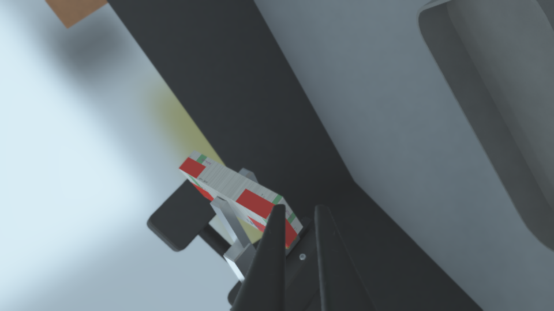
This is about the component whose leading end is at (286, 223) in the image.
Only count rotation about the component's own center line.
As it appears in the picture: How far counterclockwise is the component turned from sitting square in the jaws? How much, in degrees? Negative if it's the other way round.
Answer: 8
